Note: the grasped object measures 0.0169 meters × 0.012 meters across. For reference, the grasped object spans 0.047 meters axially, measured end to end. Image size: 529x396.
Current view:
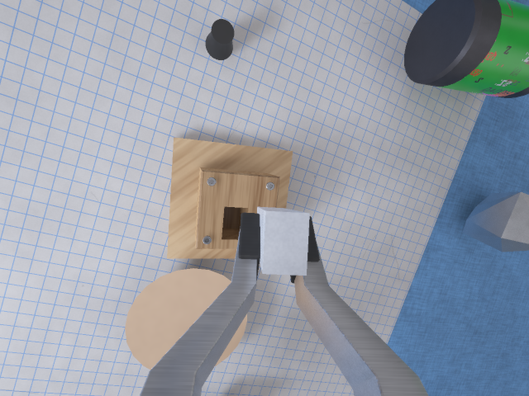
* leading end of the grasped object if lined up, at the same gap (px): (244, 238)
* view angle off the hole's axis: 18°
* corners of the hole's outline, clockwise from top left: (224, 206), (248, 207), (245, 240), (221, 239)
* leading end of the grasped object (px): (269, 226)
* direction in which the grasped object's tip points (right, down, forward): [-0.05, 0.02, 1.00]
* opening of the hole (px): (235, 223)
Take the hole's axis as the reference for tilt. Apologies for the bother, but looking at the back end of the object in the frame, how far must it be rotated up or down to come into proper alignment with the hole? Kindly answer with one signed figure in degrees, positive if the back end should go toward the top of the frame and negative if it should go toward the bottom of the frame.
-10°
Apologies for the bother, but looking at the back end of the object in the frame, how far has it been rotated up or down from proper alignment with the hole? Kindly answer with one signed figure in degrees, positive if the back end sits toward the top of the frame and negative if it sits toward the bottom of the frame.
+10°
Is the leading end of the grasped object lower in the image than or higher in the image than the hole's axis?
higher
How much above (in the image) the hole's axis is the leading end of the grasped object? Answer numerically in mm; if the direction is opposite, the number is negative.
5
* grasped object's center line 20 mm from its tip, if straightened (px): (284, 240)
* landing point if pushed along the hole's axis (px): (256, 213)
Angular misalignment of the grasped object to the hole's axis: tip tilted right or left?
right
